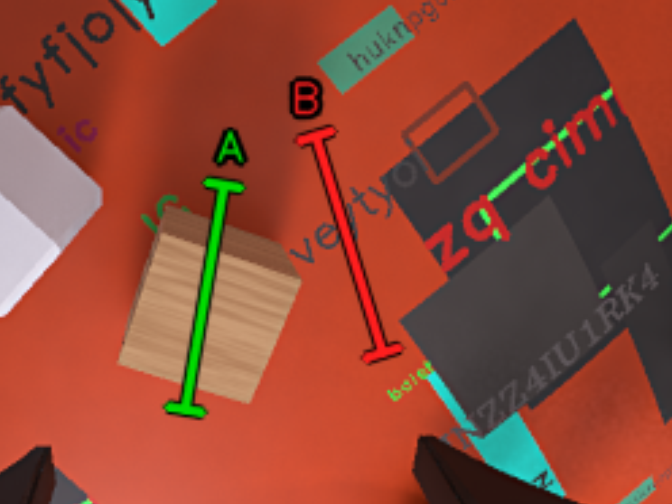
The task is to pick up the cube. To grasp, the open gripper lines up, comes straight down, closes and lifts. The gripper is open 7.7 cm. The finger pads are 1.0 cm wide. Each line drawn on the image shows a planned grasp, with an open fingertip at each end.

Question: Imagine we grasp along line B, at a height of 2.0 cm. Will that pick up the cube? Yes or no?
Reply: No
